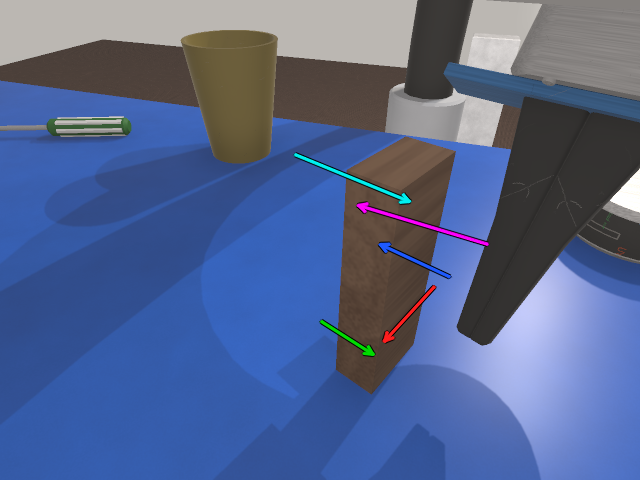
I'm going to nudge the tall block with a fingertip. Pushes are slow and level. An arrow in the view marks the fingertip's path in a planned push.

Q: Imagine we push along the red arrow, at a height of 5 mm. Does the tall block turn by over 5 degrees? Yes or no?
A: No
